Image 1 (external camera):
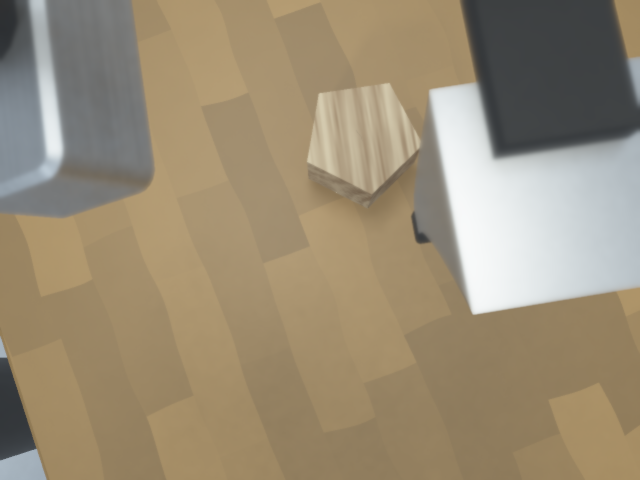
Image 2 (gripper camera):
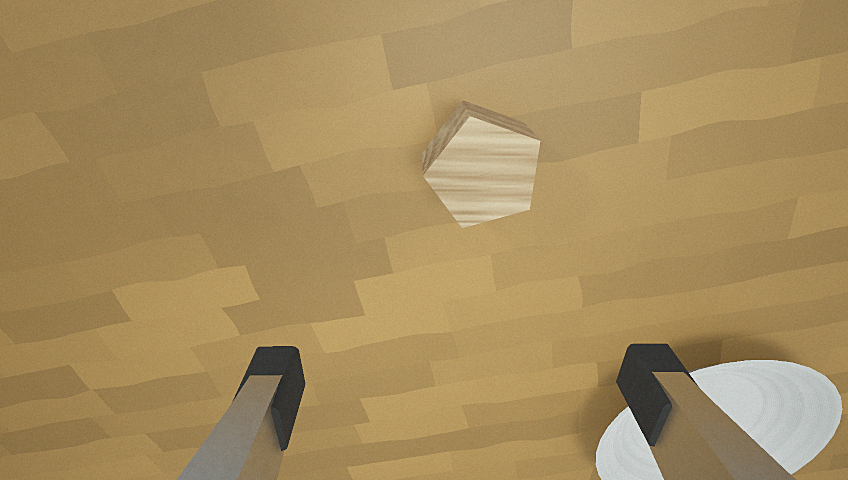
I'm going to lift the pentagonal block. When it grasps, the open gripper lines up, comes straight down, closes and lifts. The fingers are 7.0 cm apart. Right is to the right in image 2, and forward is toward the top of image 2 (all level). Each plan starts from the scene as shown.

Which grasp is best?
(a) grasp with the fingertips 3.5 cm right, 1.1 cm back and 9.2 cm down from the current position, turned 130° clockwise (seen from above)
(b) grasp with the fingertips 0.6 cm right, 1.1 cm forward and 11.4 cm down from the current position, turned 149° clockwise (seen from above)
(b)
